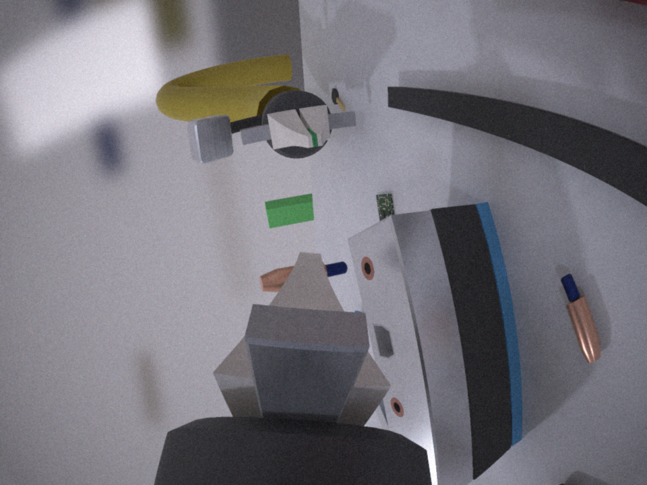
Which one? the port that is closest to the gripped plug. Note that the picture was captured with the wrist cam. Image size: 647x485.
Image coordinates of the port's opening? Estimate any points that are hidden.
[367, 268]

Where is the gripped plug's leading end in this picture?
[345, 267]

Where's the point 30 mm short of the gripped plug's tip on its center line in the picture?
[279, 280]

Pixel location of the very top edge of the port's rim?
[366, 262]

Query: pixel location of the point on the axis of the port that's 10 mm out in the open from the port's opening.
[348, 272]

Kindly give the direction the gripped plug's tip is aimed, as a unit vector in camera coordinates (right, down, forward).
[0.91, -0.15, 0.38]

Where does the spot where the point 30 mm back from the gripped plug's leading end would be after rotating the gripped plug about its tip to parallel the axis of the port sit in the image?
[279, 280]

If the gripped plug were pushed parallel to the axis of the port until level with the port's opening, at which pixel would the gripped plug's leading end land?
[367, 262]

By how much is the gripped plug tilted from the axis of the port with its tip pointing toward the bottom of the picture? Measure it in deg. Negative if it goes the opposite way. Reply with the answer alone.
0.0

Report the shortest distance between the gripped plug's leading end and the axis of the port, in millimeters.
3.0 mm
